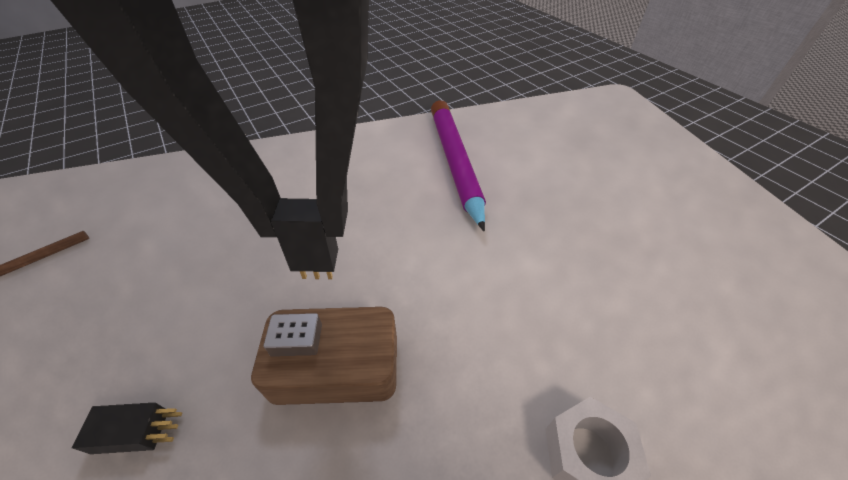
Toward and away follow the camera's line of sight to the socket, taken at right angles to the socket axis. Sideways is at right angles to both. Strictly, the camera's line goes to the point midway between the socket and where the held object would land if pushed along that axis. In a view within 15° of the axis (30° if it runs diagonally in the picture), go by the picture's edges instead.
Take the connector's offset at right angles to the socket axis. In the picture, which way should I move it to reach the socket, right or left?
left
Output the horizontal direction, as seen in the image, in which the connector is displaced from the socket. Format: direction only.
right
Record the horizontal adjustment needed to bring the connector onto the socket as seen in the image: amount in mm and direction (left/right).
19 mm left
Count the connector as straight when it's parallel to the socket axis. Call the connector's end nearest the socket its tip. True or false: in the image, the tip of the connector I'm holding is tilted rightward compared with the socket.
False
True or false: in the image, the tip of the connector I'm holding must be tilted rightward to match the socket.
True
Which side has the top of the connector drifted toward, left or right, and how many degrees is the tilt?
Right, 2°
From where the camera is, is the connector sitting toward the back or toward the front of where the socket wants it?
back
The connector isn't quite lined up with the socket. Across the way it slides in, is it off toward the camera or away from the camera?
away
